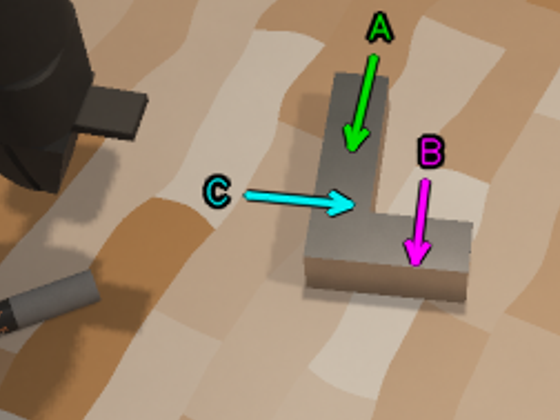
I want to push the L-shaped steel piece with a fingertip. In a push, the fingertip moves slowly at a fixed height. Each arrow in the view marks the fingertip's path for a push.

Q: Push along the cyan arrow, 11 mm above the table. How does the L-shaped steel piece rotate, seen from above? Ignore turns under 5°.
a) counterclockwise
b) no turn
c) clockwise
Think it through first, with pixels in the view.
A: The push goes from (248, 195) to (349, 204).
In the view, it goes mostly right.
The center of mass is at (369, 203).
The push's line passes through the center of mass.
Pushing right, through the center of mass, slides it with almost no turn.
Answer: b
